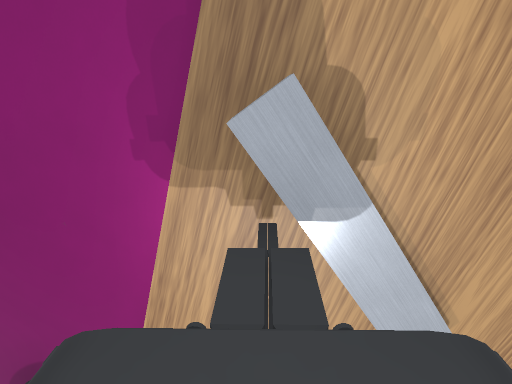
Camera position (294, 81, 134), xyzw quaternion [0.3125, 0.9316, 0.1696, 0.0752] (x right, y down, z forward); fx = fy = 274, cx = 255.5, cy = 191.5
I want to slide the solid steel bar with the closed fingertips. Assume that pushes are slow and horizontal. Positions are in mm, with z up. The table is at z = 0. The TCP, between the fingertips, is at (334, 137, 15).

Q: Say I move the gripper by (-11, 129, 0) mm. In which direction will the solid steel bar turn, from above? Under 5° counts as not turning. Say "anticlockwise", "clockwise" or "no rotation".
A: no rotation

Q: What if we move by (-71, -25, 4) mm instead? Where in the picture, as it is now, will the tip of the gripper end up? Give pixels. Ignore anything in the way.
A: (377, 99)

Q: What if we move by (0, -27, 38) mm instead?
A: (221, 234)

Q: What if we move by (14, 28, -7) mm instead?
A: (277, 276)

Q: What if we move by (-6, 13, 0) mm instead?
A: (292, 245)
